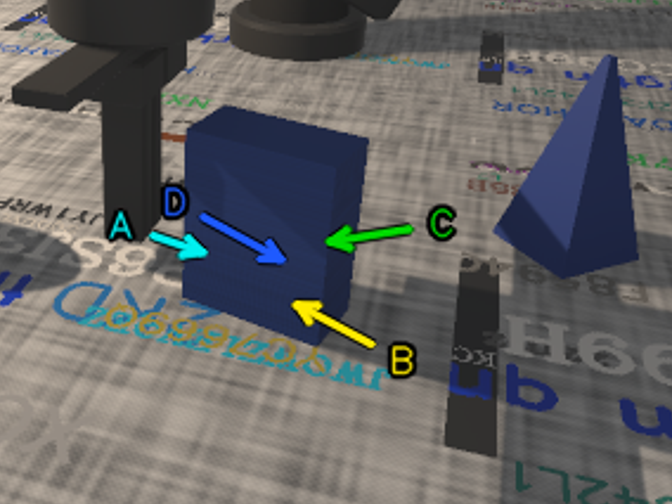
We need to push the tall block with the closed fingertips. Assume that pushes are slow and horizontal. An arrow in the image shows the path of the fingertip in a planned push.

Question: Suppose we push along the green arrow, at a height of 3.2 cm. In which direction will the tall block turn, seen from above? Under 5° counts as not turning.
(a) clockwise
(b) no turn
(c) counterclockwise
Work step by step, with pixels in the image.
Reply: The push goes from [409, 229] to [330, 241].
In the image, it goes mostly left.
The center of mass is at [269, 222].
The push's line passes below the center of mass.
Pushing left, below the center of mass, turns it clockwise.
Answer: a
